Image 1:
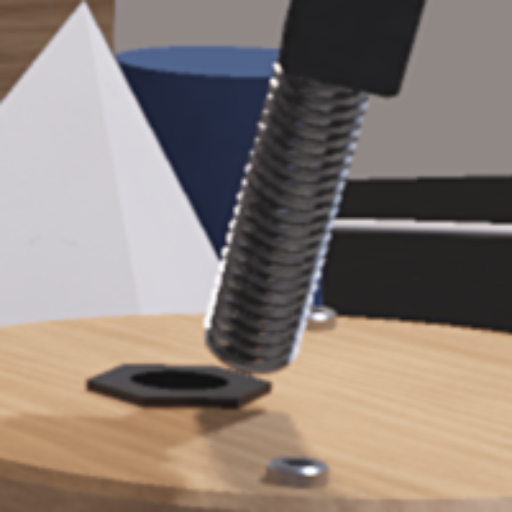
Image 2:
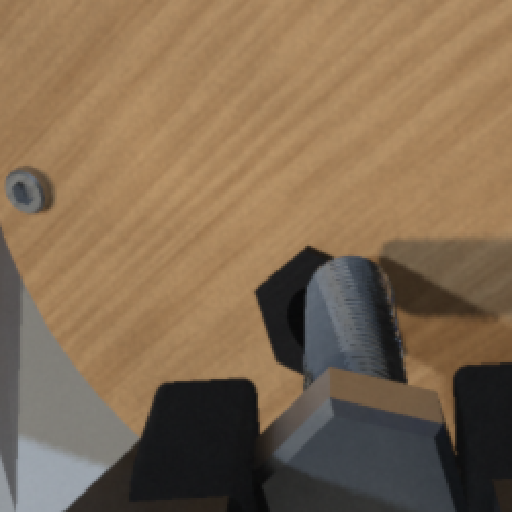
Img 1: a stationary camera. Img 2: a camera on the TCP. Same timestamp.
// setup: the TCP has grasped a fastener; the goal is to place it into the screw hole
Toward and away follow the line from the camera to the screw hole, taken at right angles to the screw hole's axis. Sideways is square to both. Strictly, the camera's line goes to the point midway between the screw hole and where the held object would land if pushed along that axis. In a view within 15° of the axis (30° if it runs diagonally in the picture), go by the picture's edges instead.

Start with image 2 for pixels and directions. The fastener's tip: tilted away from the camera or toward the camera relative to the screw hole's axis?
Away
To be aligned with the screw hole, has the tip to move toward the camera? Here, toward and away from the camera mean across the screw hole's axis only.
No
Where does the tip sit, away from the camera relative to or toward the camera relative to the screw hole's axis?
Toward
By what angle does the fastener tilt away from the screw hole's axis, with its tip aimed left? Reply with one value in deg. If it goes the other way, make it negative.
11.4
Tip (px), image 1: (248, 346)
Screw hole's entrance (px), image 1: (179, 380)
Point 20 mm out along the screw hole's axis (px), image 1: (185, 189)
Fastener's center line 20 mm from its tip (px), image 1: (291, 192)
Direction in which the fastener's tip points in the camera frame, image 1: [-0.17, 0.83, 0.52]
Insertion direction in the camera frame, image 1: [-0.03, 1.00, 0.06]
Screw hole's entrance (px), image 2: (325, 324)
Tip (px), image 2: (350, 296)
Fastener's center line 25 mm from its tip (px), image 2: (354, 364)
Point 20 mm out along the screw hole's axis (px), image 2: (244, 408)
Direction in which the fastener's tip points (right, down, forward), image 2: [-0.05, -0.27, 0.96]
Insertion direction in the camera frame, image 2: [0.40, -0.45, 0.80]
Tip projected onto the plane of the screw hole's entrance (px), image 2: (369, 276)
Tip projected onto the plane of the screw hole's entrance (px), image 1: (247, 396)
